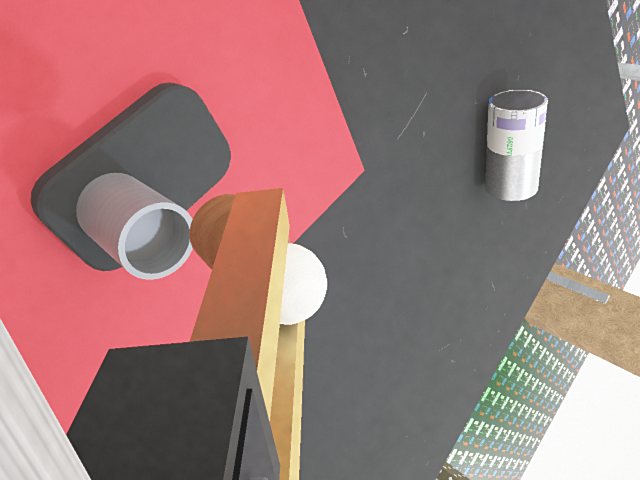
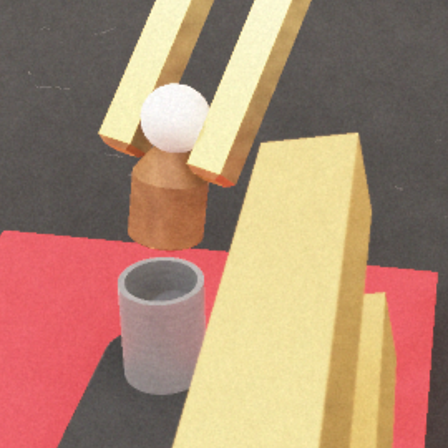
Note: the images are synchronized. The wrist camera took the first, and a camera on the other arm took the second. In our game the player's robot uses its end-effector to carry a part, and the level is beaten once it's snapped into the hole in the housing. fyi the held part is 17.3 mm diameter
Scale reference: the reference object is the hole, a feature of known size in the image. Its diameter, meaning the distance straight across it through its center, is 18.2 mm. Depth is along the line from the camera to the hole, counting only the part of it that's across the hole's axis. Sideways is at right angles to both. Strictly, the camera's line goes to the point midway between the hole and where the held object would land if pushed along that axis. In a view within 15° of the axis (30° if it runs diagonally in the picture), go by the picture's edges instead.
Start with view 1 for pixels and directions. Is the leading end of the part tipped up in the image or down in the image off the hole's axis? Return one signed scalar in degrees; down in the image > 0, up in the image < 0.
-6
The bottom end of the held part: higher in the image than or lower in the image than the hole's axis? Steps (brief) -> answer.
Leading end at (224, 228), hole at (158, 241)
Gap along the axis ≈ 21.0 mm
Pushed straight in, it lands at (179, 201)
Its miss has a component of 45.3 px up in the image
Scale that way ≈ 3.87 px/mm
Offset = 45.3 / 3.87 = 11.7 mm
Final answer: Higher
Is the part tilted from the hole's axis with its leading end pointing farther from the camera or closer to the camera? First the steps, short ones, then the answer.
Leading end at (224, 228)
30 mm back along its center line: (288, 285)
If it were straight, that would be at (308, 279)
The difference has a component of 11.9 px closer to the camera
At about 3.37 px/mm, that's 11.9 / 3.37 = 3.5 mm
Its back end leans asin(3.5 / 30) = 7° that way, so its leading end points farther from the camera
Final answer: Farther
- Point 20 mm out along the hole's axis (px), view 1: (198, 271)
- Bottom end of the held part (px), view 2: (165, 235)
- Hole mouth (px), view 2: (161, 280)
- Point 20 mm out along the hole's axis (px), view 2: (157, 213)
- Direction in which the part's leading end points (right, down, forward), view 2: [-0.18, 0.90, 0.40]
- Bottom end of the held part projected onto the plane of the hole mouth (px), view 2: (169, 307)
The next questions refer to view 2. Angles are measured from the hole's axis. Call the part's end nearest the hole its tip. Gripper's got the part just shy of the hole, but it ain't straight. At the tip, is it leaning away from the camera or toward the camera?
Toward
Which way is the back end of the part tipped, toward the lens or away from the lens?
Away from the lens
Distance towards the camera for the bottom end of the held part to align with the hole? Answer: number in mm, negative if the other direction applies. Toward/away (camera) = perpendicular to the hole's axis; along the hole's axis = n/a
-11.8
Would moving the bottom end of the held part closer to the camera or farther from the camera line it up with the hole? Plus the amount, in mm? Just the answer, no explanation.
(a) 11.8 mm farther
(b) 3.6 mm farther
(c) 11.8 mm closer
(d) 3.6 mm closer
a
